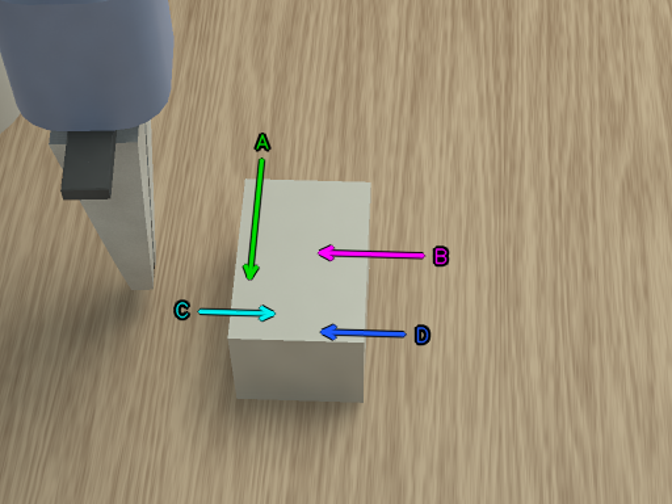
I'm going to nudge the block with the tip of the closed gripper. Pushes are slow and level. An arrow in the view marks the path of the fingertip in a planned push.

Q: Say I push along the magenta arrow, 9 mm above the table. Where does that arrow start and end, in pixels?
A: From (422, 255) to (320, 252)

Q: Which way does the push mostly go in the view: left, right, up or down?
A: left

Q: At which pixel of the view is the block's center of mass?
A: (304, 289)

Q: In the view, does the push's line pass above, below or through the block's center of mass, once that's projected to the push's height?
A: Above it

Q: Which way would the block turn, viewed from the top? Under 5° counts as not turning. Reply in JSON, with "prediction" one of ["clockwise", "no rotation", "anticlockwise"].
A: {"prediction": "anticlockwise"}
